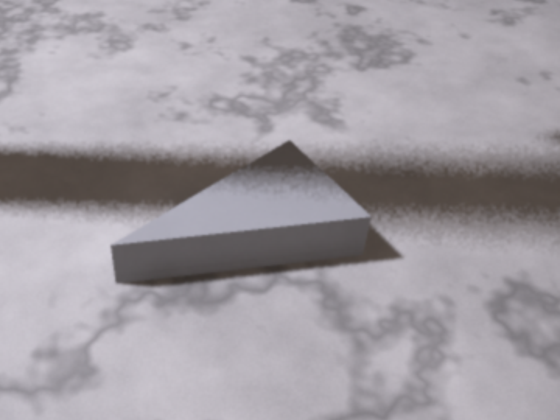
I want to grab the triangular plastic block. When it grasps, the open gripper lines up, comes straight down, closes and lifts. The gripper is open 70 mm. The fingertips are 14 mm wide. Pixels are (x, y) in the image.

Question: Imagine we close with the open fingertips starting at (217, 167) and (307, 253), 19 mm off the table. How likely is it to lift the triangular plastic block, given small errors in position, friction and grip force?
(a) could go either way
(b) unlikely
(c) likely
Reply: c
